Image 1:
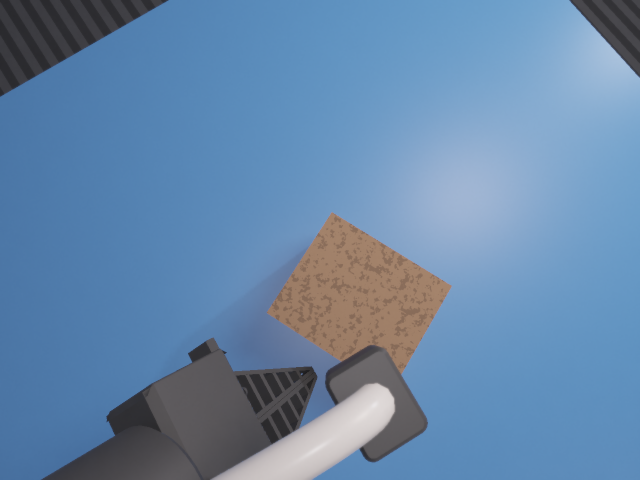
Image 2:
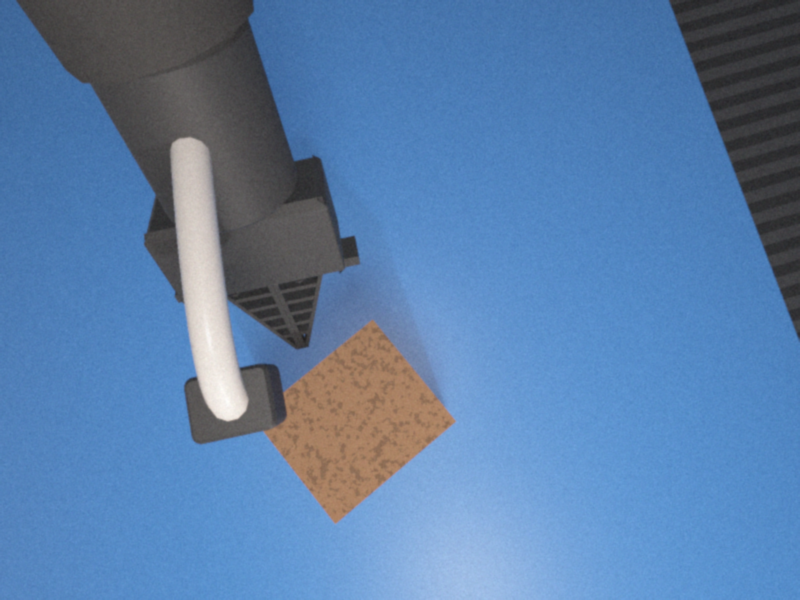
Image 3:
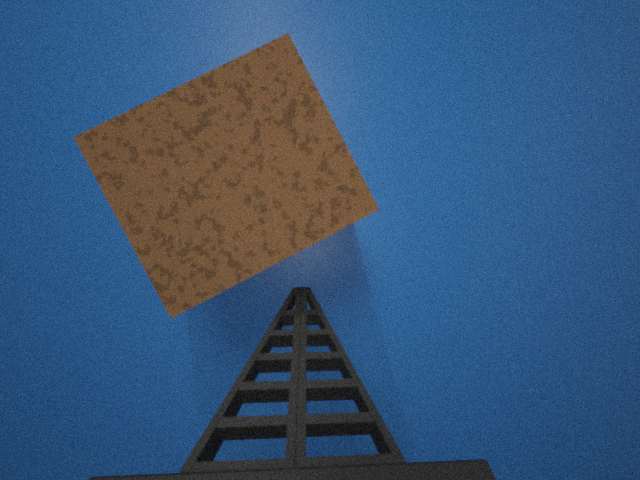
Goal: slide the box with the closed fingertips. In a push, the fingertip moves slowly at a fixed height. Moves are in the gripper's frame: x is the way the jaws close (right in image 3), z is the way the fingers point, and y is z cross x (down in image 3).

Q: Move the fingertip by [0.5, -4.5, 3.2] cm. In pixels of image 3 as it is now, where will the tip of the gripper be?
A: [310, 181]

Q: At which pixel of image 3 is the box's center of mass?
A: [249, 190]

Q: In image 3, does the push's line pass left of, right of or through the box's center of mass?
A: Right of it

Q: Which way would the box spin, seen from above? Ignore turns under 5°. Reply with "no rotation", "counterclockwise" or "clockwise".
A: counterclockwise
